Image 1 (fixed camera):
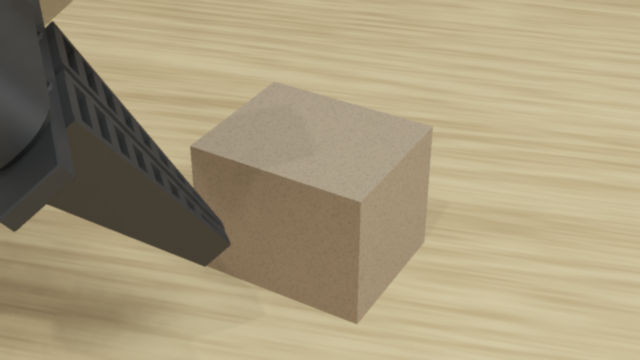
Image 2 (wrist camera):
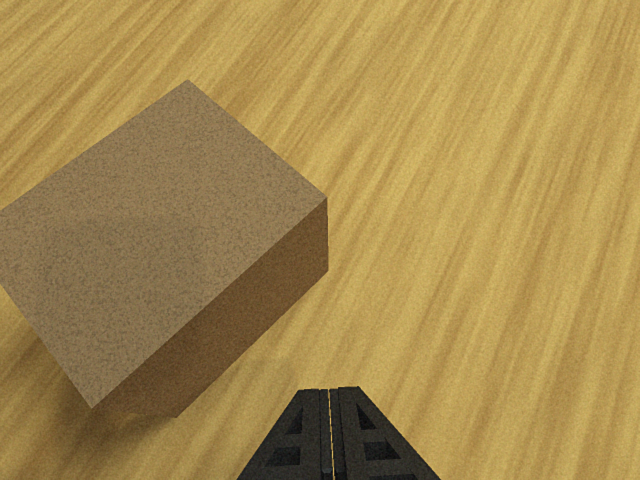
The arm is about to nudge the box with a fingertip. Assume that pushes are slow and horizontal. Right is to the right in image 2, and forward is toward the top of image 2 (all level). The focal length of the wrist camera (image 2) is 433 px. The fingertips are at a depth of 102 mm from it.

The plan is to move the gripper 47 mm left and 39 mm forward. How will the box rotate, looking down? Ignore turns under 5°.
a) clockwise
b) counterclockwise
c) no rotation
a
